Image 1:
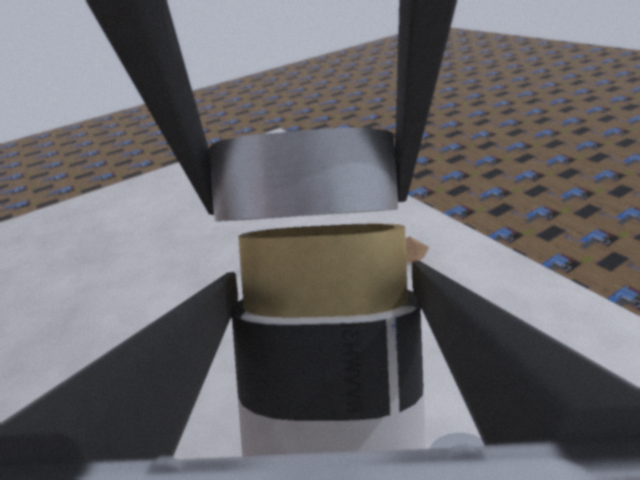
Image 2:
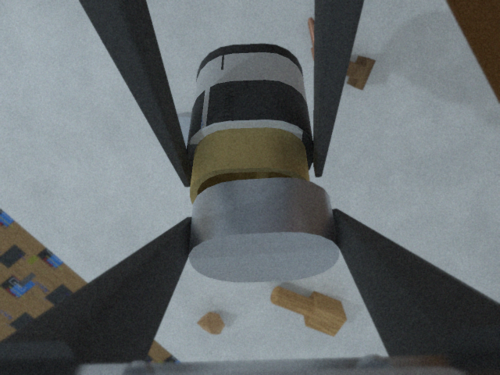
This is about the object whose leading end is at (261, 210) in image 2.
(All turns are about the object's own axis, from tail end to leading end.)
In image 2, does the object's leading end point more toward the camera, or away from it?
away
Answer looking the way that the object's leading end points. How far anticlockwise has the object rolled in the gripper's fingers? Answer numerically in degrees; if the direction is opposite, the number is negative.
0.0
